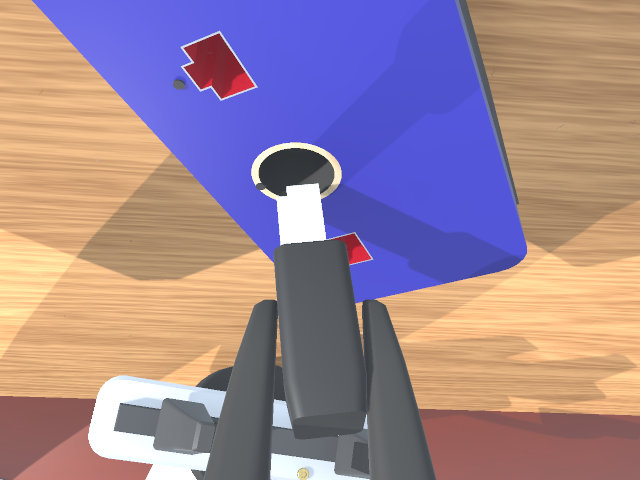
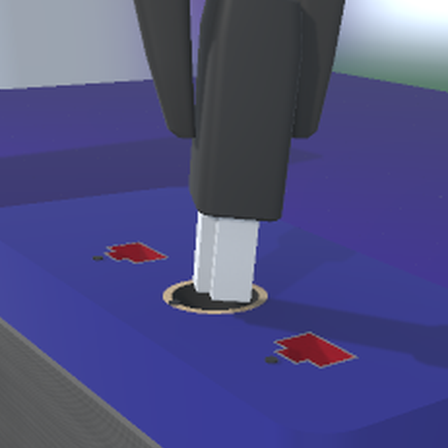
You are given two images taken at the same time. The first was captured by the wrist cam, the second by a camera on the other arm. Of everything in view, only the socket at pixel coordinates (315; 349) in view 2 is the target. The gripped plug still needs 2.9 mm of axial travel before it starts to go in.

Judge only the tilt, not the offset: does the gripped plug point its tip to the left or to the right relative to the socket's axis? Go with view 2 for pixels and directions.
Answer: Left
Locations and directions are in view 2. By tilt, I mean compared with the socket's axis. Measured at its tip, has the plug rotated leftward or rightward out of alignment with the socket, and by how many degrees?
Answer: Leftward, 7°
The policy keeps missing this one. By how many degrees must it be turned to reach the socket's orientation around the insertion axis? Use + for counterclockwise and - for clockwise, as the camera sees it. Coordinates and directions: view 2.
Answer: 24°
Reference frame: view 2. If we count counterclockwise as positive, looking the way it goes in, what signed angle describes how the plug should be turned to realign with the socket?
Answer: 24°
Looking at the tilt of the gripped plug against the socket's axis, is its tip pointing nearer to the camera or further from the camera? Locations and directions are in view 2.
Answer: Further
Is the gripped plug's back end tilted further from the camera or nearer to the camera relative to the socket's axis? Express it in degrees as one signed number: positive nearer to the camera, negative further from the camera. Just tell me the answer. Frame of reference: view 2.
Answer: 2
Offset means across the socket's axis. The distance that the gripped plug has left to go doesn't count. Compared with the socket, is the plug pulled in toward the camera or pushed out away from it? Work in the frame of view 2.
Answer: Pushed out
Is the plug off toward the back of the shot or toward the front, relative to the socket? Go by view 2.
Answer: Toward the back
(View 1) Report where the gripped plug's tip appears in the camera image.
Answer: [302, 200]
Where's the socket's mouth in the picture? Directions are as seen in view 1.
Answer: [349, 249]
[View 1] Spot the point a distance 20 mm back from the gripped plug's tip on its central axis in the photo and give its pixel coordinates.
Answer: [312, 283]
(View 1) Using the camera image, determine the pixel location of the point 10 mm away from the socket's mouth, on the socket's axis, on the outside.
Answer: [351, 284]
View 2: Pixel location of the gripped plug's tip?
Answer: [226, 289]
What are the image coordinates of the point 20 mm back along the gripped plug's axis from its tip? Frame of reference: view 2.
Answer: [237, 175]
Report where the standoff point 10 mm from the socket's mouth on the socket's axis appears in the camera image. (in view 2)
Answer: [316, 289]
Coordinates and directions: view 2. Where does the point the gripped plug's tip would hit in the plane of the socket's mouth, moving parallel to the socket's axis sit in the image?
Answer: [226, 304]
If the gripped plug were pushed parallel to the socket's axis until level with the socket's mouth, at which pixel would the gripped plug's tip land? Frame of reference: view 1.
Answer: [303, 190]
